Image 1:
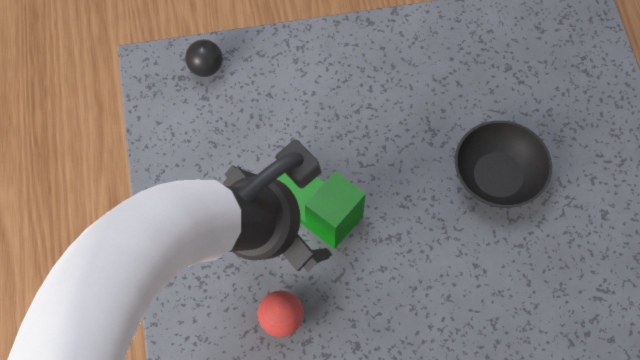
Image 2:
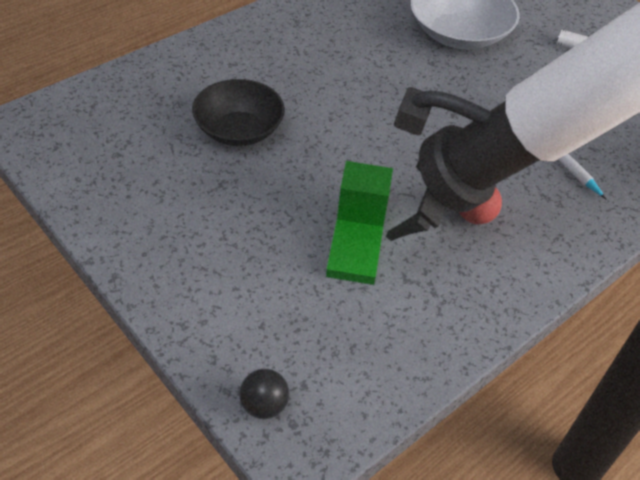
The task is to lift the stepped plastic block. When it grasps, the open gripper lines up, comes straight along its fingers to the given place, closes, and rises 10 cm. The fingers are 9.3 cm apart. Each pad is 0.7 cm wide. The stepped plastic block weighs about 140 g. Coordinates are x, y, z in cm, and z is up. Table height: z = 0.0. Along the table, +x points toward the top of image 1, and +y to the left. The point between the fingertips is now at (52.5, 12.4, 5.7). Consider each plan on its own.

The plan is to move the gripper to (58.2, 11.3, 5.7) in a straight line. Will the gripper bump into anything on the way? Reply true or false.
true

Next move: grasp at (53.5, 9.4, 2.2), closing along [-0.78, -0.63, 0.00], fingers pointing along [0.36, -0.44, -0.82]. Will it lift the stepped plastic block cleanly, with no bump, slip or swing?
Yes.

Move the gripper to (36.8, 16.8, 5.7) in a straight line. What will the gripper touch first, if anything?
Nothing

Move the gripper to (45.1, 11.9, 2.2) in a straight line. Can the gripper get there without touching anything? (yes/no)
yes

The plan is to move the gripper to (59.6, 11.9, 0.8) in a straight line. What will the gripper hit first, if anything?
The stepped plastic block
